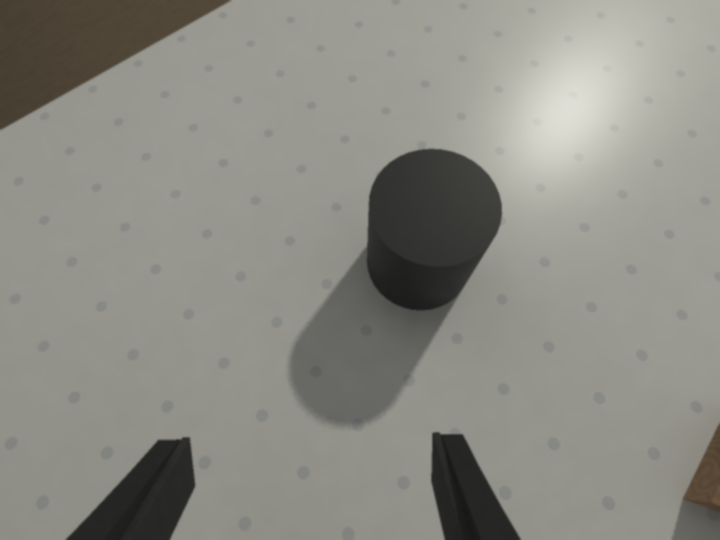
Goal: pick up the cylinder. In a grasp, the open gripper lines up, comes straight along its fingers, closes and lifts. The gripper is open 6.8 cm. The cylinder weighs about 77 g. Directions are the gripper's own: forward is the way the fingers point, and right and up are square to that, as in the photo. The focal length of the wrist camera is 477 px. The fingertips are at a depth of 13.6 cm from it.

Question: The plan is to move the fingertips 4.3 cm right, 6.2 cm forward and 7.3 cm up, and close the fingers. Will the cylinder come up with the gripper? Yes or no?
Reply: Yes

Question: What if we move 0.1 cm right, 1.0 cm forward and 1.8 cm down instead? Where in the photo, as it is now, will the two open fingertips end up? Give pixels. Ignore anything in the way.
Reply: (213, 491) and (428, 486)

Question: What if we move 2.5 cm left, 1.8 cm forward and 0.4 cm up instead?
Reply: (132, 416) and (345, 412)
